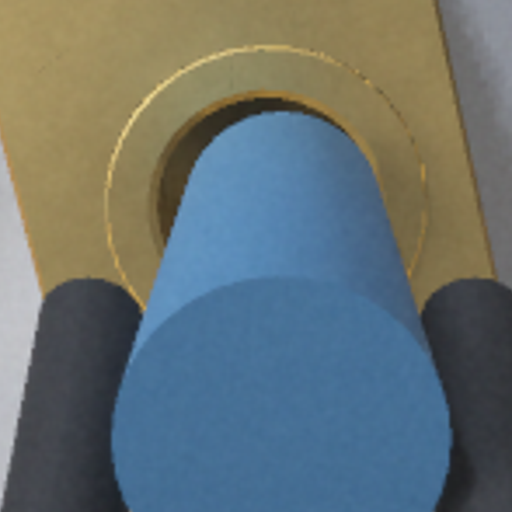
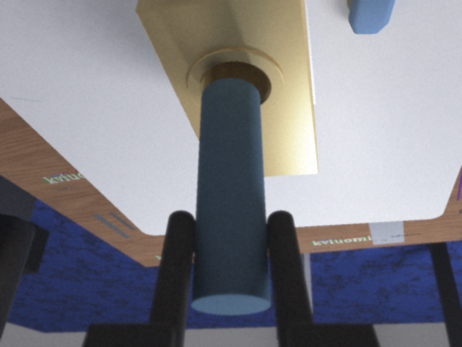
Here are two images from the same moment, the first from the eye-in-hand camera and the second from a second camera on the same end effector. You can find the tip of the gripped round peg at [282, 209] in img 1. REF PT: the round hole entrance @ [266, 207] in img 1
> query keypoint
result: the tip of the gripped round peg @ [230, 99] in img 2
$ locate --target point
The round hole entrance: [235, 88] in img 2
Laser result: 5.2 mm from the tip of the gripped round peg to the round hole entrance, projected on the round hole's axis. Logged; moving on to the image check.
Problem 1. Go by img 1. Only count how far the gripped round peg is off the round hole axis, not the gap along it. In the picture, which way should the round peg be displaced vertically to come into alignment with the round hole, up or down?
Down
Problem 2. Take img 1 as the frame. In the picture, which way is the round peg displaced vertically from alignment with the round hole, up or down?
Up
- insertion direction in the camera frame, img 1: [-0.05, -0.15, 0.99]
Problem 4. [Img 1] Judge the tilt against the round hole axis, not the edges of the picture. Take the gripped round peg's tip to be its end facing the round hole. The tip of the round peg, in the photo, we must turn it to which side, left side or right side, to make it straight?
left
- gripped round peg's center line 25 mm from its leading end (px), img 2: [230, 152]
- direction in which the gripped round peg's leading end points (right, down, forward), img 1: [0.00, -0.15, 0.99]
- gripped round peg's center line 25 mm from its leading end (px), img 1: [282, 258]
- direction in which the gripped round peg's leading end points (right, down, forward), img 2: [0.00, -0.85, 0.53]
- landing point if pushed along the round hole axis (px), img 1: [280, 200]
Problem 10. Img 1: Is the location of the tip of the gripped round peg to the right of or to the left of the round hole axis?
right
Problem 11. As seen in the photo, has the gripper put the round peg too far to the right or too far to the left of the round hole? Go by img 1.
It has put it too far to the right.
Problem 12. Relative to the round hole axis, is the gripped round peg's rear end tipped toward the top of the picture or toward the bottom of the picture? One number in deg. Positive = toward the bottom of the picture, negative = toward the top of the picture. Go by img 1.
0
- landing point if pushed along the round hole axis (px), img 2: [231, 89]
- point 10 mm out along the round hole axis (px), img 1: [270, 224]
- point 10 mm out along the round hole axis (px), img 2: [234, 107]
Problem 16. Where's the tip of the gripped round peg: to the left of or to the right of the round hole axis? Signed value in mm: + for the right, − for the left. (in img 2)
-1.6
